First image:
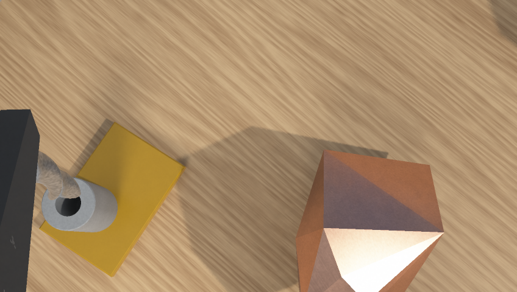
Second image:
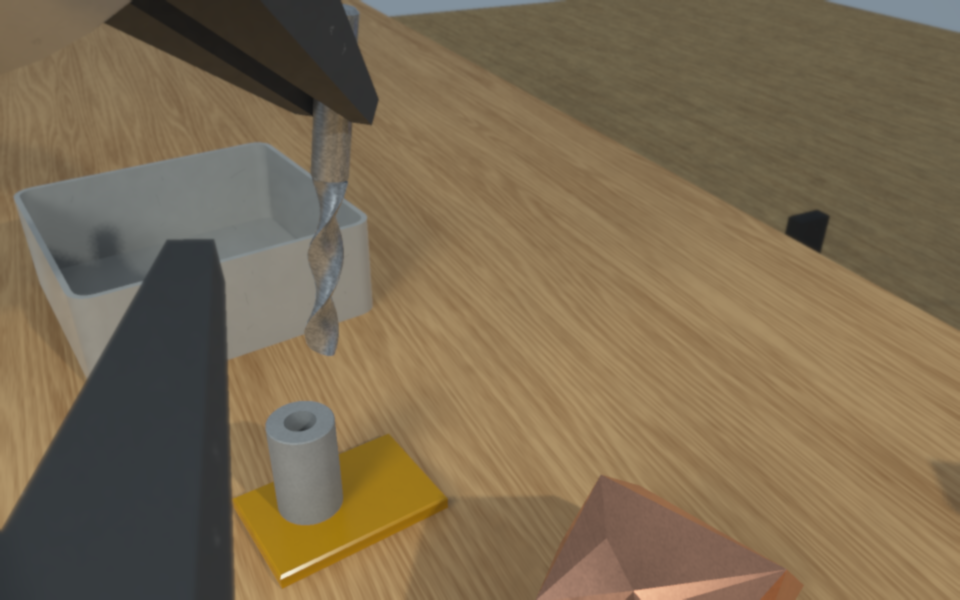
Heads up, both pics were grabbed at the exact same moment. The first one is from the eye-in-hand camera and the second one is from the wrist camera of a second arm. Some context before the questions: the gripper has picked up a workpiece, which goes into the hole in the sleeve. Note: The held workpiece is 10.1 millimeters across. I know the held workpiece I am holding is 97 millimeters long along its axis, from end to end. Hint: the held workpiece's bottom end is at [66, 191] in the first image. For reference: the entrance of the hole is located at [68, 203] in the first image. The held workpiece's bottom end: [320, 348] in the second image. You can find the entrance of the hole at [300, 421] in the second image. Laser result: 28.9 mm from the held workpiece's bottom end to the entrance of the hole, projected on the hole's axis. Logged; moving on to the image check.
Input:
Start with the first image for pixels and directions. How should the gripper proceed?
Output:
Swing the workpiece's rear end 6 degrees toward the bottom of the picture and 5 degrees to the far side, pivoting on its leading end. Shift the workpiece 0.40 cm toward the bottom of the picture and 0.87 cm to the far side. Then slide it straight in.
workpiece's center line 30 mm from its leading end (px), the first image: [40, 173]
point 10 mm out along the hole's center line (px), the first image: [58, 201]
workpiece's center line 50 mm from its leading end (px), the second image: [329, 191]
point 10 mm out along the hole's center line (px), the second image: [296, 395]
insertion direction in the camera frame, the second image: [-0.01, 0.86, 0.51]
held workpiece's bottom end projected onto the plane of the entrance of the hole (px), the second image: [329, 425]
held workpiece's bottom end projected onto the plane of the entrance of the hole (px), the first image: [92, 198]
